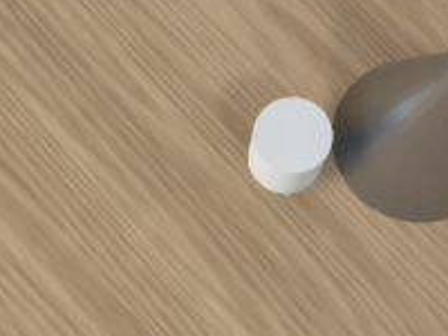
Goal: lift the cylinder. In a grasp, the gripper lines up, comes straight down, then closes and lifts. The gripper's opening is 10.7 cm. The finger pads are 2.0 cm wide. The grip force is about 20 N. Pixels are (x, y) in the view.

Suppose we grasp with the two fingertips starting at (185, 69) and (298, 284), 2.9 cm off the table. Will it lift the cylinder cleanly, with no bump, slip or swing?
No
